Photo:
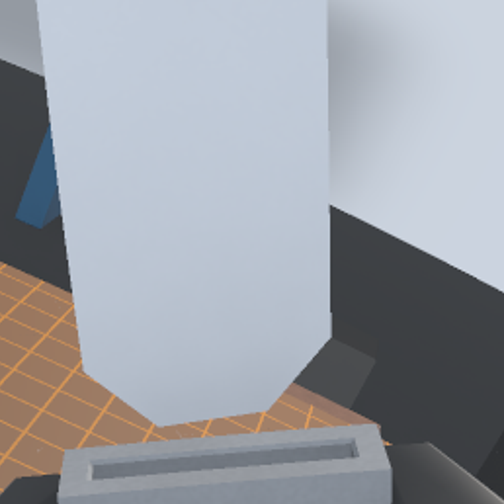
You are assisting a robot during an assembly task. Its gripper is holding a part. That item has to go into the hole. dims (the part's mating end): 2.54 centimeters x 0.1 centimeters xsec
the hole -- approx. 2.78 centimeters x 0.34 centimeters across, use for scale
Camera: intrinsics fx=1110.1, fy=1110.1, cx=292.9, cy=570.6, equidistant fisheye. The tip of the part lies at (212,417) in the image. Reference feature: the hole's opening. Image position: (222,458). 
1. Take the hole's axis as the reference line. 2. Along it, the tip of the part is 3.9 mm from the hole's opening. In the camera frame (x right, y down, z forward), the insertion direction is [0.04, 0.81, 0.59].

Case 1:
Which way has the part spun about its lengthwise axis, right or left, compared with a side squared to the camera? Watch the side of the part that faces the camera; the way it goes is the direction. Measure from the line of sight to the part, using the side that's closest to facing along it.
right
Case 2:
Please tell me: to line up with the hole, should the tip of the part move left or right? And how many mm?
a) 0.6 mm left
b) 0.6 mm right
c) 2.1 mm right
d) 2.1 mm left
b
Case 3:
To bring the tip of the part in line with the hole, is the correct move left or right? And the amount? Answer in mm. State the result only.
right, 0.6 mm
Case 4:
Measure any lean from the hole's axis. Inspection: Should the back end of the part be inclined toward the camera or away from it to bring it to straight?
The back end should be inclined 4° away from the camera.
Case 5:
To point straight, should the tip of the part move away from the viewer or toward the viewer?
toward
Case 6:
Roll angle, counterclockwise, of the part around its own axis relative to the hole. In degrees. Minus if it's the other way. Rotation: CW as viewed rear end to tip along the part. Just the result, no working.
7
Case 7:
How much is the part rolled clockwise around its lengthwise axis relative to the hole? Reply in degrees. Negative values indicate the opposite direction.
-7
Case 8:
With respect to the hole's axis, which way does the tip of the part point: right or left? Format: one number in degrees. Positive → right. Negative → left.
0
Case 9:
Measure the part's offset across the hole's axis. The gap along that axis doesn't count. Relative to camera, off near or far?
Far
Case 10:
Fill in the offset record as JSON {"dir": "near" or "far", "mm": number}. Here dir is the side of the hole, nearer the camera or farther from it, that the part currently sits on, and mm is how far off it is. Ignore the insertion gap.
{"dir": "far", "mm": 2.0}
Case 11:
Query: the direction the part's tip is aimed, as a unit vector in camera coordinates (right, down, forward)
[0.02, 0.77, 0.64]
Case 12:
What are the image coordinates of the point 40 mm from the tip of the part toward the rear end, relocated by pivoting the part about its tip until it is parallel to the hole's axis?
(183,35)
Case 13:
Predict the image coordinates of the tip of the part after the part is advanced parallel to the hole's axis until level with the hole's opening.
(215,449)
